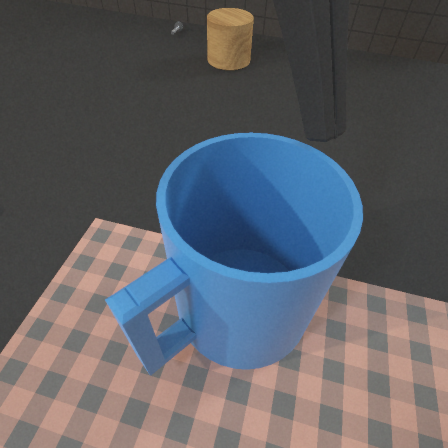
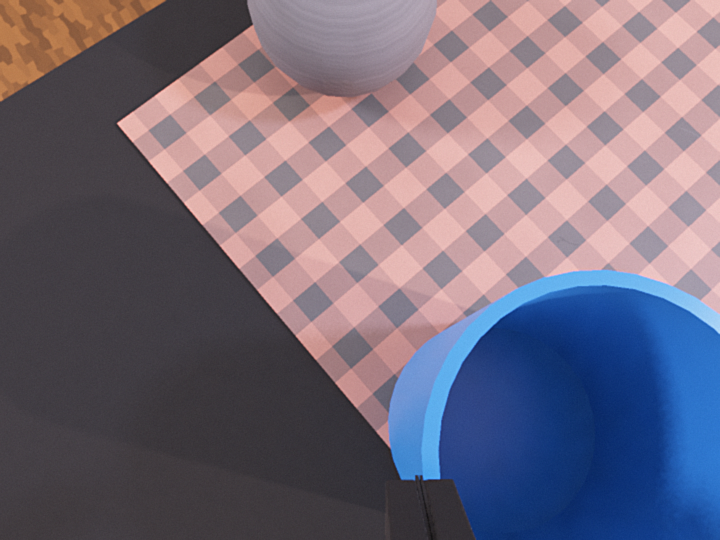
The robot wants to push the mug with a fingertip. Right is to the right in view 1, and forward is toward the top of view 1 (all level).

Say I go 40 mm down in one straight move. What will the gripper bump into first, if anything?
The mug
